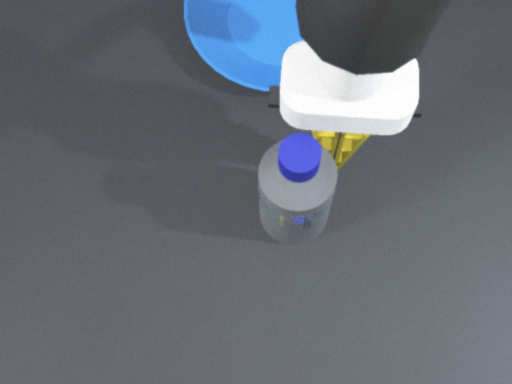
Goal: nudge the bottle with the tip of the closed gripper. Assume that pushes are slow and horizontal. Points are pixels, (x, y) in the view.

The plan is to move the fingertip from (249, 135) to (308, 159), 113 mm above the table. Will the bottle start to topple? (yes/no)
yes
